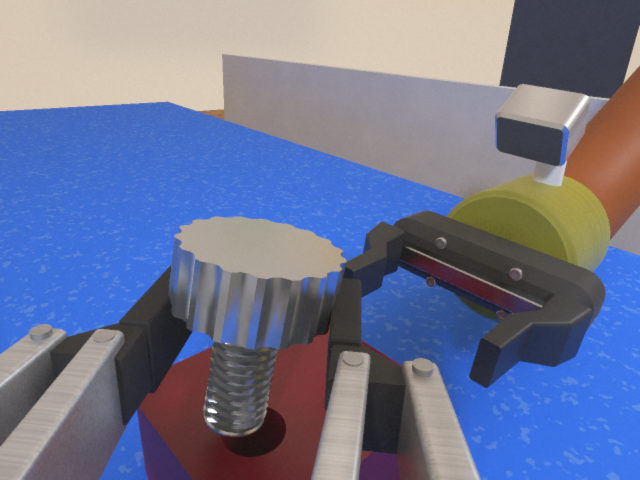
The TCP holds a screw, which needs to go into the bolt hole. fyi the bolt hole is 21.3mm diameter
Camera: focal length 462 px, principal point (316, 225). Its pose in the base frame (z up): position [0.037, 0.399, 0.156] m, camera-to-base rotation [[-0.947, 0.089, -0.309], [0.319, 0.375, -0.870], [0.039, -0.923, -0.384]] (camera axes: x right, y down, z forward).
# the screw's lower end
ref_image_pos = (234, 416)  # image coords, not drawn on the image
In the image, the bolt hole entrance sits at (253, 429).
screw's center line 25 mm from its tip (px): (245, 347)
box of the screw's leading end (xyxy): [205, 397, 262, 437]
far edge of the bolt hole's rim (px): (252, 405)
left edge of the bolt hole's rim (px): (220, 432)
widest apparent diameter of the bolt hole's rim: 66 px
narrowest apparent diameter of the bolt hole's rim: 51 px
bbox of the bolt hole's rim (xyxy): [220, 405, 286, 456]
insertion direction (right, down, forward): [-0.04, 0.92, 0.38]
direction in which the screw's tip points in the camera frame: [-0.19, 0.94, 0.28]
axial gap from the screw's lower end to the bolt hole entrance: 7.3 mm
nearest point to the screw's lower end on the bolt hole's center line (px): (253, 412)
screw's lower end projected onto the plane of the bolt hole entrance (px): (234, 433)
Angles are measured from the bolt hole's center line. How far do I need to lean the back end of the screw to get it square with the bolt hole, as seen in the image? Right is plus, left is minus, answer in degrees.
-10°
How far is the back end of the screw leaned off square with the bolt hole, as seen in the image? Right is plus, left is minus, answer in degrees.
10°
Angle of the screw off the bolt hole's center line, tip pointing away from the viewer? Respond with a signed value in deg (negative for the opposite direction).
-4
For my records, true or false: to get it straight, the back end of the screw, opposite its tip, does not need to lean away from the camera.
True
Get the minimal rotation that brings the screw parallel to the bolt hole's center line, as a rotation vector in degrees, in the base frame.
[-3, 10, 0]
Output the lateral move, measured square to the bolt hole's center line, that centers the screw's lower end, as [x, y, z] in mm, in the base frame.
[-6.2, 0.2, 0.0]
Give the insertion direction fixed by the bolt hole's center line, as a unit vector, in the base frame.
[0.00, 0.00, -1.00]
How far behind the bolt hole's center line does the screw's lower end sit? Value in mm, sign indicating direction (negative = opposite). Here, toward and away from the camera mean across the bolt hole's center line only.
-0.8
